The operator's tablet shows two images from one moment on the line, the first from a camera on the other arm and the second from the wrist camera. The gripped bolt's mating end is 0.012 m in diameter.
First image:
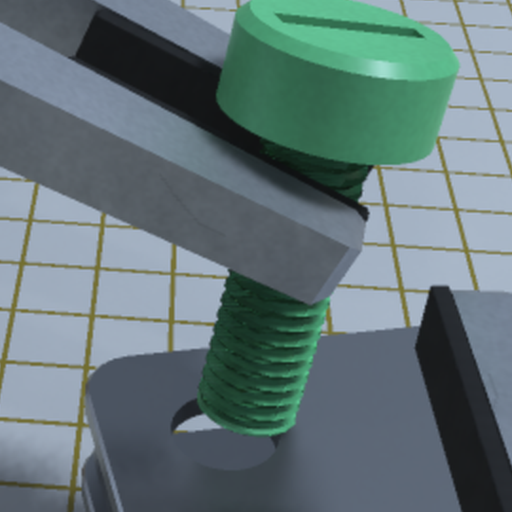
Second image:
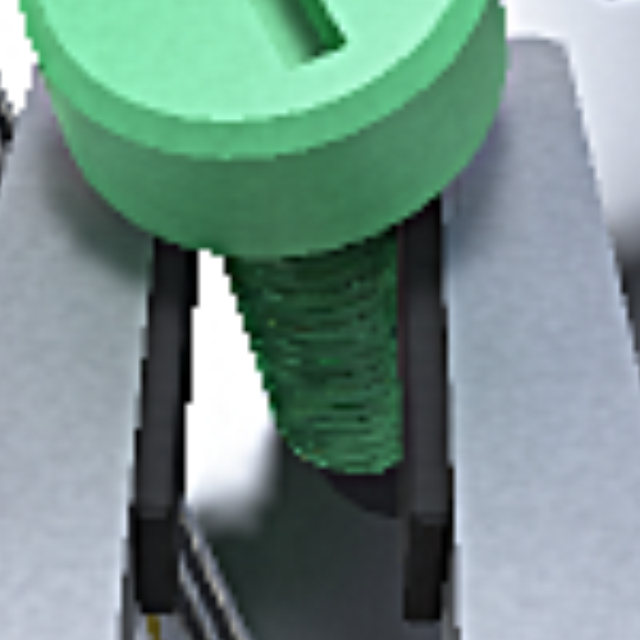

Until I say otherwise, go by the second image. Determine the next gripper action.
Swing the gripped bolt's back end 12 degrees right and 3 degrees towards the camera, pivoting on its lower end. Move the gripped bolt 0.0032 m right and 0.0011 m towards the camera. Then push it straight in.
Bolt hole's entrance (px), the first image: [225, 431]
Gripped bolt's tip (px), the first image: [245, 408]
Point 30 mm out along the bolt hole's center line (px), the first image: [252, 214]
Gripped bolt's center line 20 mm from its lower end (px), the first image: [286, 256]
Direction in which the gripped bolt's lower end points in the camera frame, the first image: [-0.18, 0.87, 0.45]
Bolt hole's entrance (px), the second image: [404, 426]
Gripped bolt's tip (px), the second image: [360, 392]
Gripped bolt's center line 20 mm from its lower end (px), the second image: [320, 230]
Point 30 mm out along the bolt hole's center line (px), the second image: [458, 223]
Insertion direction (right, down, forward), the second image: [-0.08, 0.52, 0.85]
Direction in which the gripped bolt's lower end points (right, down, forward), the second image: [0.10, 0.60, 0.80]
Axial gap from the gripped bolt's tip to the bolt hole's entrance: 0.0013 m
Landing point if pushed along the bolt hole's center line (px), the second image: [358, 399]
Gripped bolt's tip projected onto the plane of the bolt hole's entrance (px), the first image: [244, 417]
